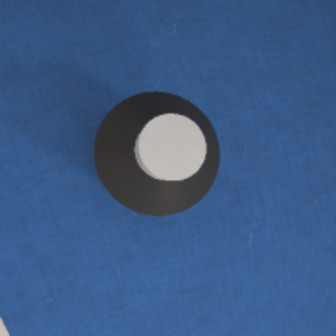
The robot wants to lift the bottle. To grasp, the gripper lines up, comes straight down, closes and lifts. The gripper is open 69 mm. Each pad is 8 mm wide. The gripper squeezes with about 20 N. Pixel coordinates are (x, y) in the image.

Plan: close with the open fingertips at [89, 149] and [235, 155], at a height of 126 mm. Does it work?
Yes
